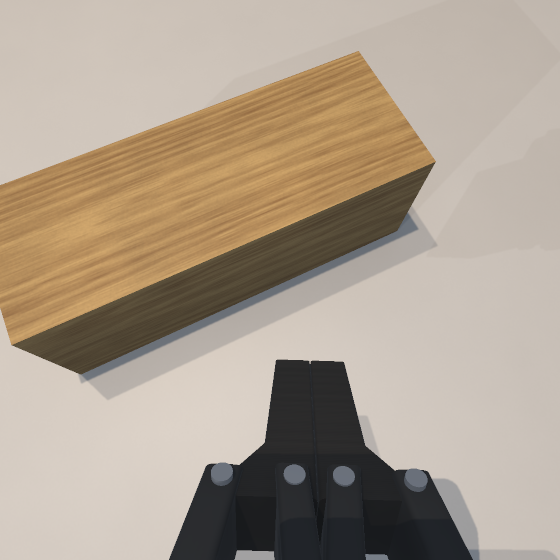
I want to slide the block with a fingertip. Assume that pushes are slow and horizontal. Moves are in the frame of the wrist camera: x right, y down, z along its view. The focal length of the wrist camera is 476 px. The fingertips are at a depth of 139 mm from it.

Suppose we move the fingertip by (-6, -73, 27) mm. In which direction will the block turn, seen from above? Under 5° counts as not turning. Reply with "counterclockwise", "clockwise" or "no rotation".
counterclockwise
